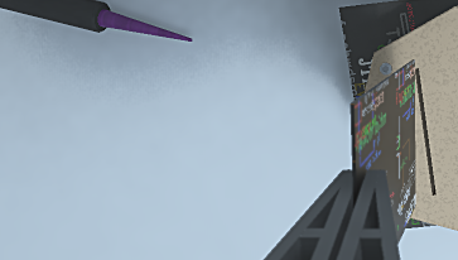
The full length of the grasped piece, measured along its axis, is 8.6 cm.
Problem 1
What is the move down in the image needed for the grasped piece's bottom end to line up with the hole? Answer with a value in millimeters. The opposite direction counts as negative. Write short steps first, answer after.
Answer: Tip at [414, 134], hole at [425, 133]
Gap along the axis ≈ 36.4 mm
Pushed straight in, it lands at [424, 115]
Its miss has a component of 18.1 px up in the image
Scale that way ≈ 2.34 px/mm
Offset = 18.1 / 2.34 = 7.7 mm
Answer: 7.7

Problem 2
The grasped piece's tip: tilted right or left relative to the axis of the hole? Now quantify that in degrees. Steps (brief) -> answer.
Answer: Tip at [414, 134]
50 mm back along its center line: [386, 175]
If it were straight, that would be at [393, 173]
The difference has a component of 6.2 px left
At about 3.54 px/mm, that's 6.2 / 3.54 = 1.8 mm
Its rear end leans asin(1.8 / 50) = 2° that way, so its tip points right
Answer: right, 2°

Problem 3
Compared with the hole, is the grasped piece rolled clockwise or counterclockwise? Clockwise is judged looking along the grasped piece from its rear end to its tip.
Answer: clockwise
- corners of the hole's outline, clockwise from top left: [414, 70], [419, 69], [436, 193], [432, 194]
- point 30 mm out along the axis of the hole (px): [417, 151]
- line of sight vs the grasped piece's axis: 16°
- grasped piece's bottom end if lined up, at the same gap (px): [415, 155]
